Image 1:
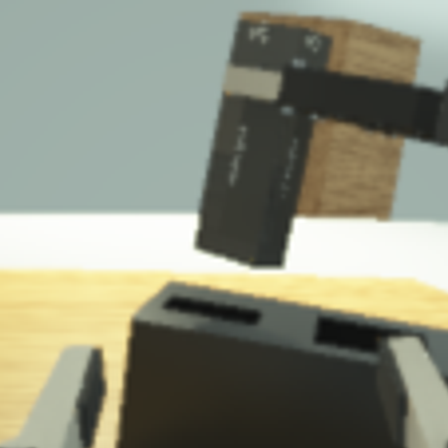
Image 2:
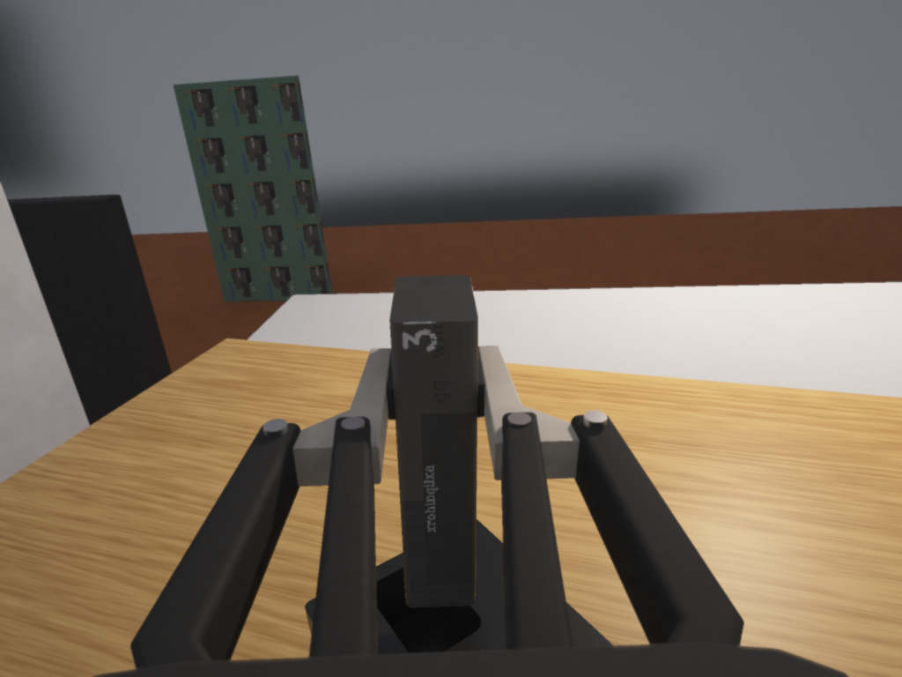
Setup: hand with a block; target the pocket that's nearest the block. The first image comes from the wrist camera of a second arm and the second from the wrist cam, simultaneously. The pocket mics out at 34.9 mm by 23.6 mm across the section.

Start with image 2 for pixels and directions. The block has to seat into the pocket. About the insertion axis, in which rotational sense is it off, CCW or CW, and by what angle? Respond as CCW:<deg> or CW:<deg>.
CW:32

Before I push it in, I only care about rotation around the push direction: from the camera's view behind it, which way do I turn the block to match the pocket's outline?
Counterclockwise

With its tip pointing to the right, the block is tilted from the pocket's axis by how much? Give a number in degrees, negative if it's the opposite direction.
-3

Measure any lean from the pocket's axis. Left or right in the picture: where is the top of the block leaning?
Right

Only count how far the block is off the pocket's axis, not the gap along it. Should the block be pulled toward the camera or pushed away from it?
pushed

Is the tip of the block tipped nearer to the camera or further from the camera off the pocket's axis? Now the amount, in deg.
Further, 1°

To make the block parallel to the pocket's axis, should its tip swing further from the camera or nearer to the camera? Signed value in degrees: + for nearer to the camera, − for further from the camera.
1

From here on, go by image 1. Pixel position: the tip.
x=237, y=259

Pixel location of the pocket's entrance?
x=212, y=309

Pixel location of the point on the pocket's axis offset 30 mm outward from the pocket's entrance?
x=225, y=227

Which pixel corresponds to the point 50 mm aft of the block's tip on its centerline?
x=265, y=121

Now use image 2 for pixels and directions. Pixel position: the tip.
x=439, y=564

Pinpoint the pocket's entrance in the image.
x=422, y=605

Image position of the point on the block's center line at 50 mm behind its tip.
x=436, y=418

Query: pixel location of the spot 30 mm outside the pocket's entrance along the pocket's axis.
x=414, y=530

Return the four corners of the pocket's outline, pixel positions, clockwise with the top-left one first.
x=363, y=588, x=426, y=555, x=487, y=624, x=418, y=667

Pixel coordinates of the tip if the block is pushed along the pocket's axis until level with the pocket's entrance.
x=444, y=610

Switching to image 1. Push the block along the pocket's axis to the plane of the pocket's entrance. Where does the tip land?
x=229, y=309

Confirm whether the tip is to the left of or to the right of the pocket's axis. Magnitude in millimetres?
Right, 6.1 mm

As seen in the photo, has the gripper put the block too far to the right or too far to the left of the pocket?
It has put it too far to the right.

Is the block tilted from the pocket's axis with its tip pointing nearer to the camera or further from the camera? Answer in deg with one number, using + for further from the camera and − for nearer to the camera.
-2

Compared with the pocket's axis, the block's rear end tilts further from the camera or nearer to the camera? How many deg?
Further, 2°
